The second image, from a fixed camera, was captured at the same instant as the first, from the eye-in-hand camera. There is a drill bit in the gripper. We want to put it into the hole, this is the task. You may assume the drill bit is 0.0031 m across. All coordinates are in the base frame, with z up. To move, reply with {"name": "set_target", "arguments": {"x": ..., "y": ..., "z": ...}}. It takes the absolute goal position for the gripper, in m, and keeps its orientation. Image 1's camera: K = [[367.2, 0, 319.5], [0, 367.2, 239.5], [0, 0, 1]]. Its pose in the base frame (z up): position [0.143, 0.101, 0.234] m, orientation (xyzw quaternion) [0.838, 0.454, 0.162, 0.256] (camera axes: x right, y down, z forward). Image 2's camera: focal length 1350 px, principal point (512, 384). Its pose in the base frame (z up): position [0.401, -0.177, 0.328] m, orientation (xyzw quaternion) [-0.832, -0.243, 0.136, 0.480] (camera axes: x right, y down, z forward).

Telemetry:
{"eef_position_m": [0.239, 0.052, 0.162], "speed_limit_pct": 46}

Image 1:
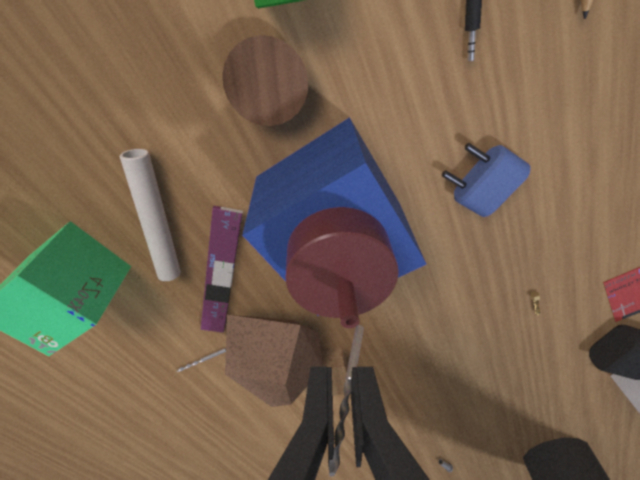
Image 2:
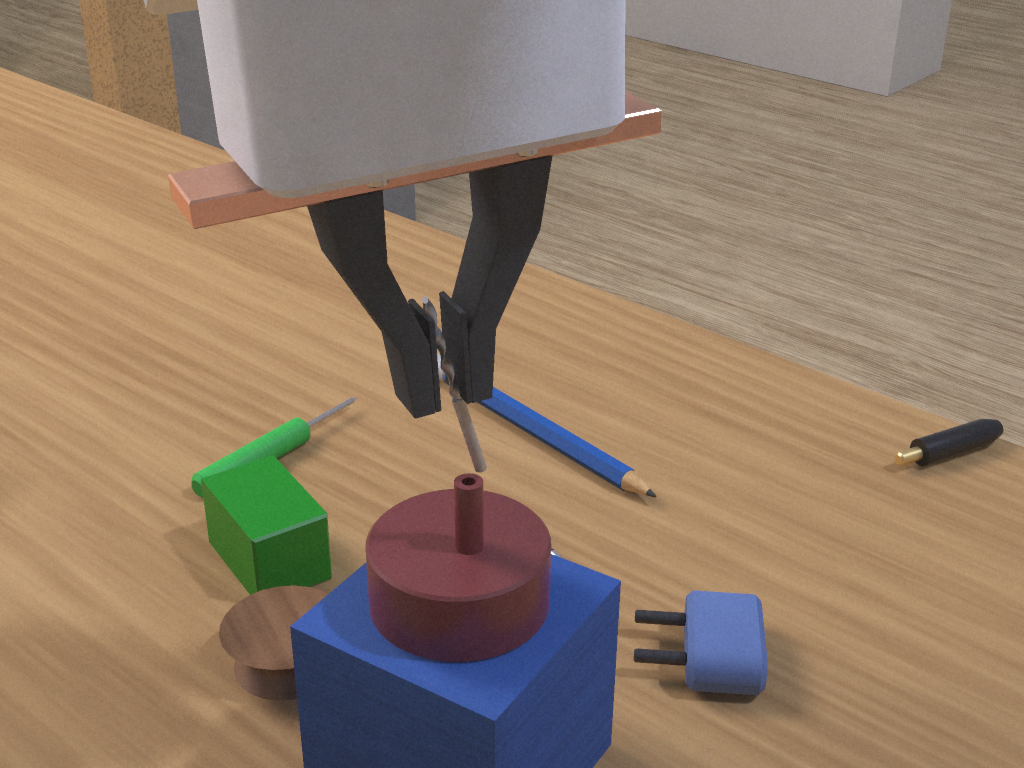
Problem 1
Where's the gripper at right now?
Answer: [0.239, 0.052, 0.162]

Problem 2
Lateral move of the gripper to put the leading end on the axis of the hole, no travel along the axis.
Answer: {"name": "set_target", "arguments": {"x": 0.237, "y": 0.049, "z": 0.162}}
